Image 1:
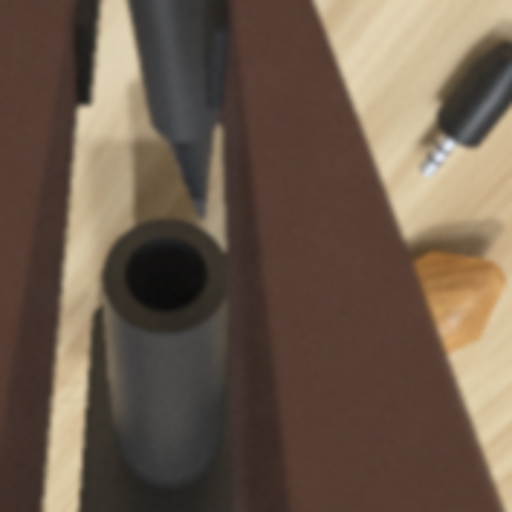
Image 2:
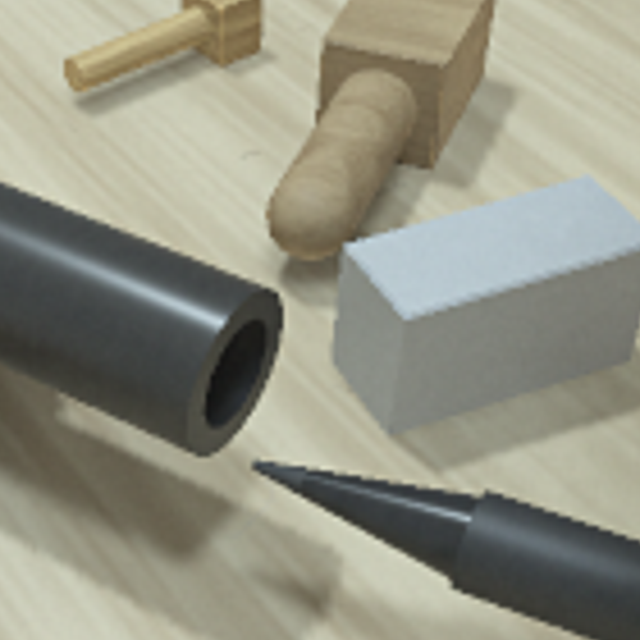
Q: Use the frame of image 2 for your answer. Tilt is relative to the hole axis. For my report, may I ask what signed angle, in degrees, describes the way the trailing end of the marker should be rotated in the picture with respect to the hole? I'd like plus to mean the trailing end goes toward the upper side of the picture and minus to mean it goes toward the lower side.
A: -5°
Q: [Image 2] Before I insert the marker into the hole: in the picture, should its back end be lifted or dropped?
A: Dropped
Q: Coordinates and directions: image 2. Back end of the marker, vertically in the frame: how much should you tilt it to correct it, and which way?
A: 5°, down
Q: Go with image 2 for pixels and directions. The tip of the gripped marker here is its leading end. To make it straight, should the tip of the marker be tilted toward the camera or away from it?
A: The tip should be tilted 3° away from the camera.
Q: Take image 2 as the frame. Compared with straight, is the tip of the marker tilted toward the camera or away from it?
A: The tip is tilted 3° toward the camera.
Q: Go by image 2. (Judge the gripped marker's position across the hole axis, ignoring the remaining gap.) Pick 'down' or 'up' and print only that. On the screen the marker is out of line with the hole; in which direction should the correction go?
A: up
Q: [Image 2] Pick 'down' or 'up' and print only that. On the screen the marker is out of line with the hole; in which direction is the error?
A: down
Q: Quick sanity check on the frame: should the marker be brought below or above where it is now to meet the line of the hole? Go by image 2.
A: Above
